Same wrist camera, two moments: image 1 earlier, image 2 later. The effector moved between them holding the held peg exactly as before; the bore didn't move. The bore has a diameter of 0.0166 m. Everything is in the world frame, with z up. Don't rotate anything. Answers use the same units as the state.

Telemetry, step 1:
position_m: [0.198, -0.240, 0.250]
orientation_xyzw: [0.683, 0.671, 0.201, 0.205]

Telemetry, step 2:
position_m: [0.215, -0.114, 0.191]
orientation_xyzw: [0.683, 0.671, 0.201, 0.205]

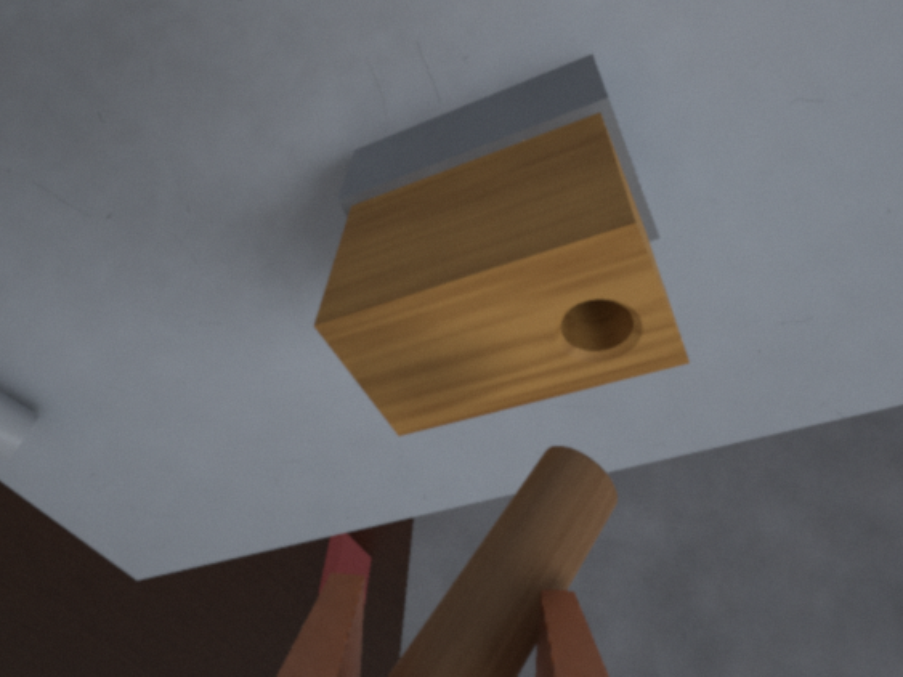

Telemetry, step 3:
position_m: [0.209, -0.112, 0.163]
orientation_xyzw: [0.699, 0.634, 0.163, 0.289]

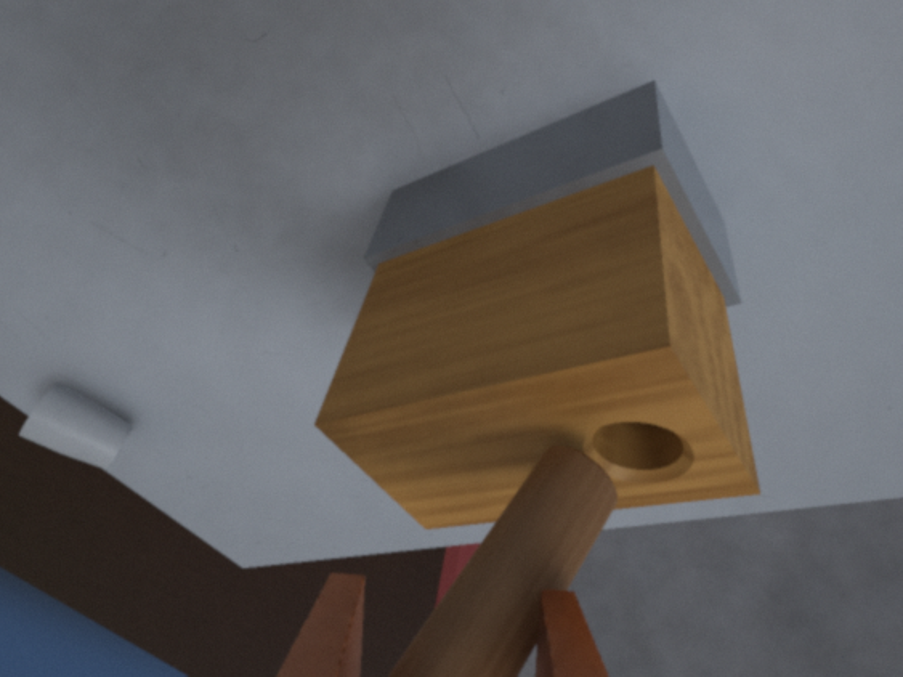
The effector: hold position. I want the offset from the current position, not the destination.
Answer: [0.000, 0.000, 0.000]

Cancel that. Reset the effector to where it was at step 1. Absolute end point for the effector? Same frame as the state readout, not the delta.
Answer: [0.198, -0.240, 0.250]
